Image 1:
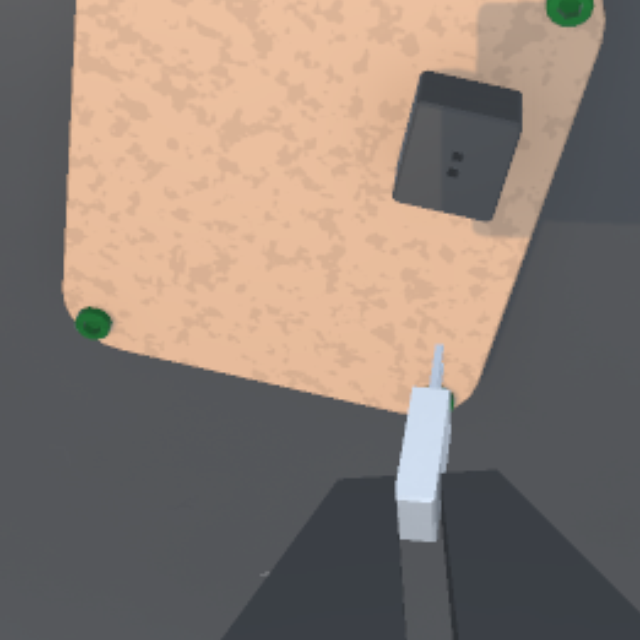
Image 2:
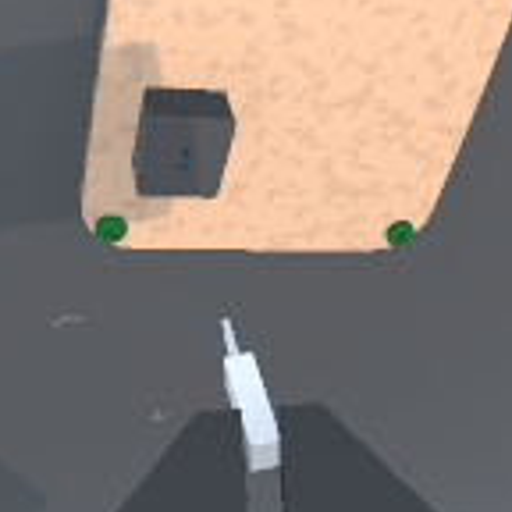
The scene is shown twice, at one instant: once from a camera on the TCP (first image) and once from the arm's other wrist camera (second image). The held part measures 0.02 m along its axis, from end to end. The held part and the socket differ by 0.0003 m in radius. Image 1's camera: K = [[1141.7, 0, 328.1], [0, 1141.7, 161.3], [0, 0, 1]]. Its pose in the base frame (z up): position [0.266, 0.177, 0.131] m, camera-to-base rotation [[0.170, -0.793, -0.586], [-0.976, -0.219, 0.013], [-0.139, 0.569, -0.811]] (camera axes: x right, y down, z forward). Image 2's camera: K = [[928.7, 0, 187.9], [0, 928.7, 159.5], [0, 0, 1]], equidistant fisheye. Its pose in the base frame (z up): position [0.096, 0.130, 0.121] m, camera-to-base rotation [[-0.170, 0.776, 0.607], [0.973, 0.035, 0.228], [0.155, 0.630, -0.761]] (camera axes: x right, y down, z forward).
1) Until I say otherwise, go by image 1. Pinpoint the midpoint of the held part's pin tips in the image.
(439, 356)
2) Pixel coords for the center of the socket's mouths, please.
(455, 165)
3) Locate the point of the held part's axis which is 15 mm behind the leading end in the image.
(422, 473)
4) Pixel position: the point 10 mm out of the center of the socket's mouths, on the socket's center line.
(451, 213)
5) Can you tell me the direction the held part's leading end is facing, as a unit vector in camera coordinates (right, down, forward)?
[0.18, -0.58, 0.79]
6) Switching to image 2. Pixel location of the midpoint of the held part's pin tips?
(225, 327)
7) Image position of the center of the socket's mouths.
(185, 160)
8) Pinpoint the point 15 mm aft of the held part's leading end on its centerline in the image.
(254, 419)
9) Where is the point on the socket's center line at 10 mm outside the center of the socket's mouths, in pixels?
(196, 203)
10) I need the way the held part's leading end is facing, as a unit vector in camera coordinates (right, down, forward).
[-0.20, -0.61, 0.77]
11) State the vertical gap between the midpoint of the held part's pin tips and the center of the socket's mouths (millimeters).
34.1
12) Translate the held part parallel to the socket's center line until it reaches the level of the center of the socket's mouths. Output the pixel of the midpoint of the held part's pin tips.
(185, 160)
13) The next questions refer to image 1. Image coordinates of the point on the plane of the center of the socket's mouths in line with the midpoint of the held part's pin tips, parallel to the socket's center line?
(456, 165)
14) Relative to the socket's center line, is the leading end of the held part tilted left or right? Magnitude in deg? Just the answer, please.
3° right
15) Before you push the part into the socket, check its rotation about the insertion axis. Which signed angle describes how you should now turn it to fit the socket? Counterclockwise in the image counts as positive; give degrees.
-14°
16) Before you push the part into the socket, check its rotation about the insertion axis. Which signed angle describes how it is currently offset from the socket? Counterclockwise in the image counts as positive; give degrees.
+14°
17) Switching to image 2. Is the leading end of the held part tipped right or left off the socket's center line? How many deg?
3° left
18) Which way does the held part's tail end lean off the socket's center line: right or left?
Right
